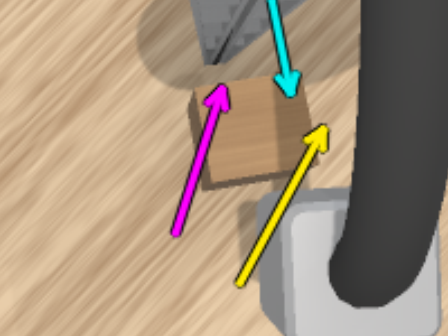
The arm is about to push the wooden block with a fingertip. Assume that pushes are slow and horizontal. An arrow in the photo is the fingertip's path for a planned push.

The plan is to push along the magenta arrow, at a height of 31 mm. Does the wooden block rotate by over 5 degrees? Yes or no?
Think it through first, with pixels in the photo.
The push goes from (175, 233) to (222, 88).
In the photo, it goes mostly up.
The center of mass is at (248, 134). Projected to the push's height, it's at (254, 128).
The push's line passes left of the center of mass.
Pushing up, left of the center of mass, turns it clockwise.
Answer: Yes
